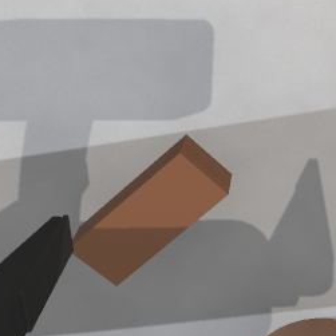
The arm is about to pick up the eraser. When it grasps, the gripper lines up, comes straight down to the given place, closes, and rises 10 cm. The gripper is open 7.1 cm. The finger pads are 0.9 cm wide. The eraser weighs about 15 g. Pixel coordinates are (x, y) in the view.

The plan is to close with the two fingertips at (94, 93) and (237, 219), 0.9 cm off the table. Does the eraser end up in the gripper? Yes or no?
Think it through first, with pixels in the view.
Way in: clear.
The fingers overlap it by 0.4 cm from their tips.
Width at the pads: 2.5 cm
Once gripped, the pads press on it about 5° from head-on.
Weight: about 15 g
Center of mass: (151, 211), 2.3 cm horizontally from the middle of where it's gripped
The pads can hold that.
Answer: Yes
